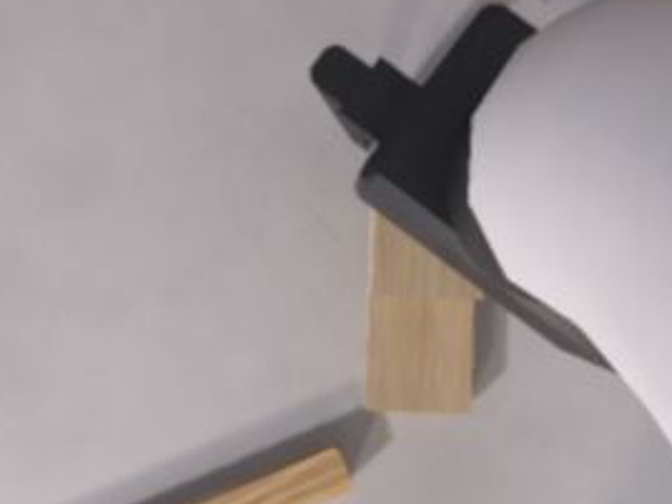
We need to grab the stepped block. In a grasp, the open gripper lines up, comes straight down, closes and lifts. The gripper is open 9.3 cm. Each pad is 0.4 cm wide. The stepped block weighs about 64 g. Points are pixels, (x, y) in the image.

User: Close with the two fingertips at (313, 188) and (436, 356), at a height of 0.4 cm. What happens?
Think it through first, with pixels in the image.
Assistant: Way in: a finger hits the stepped block at (444, 358).
Answer: A finger hits the stepped block on the way in.
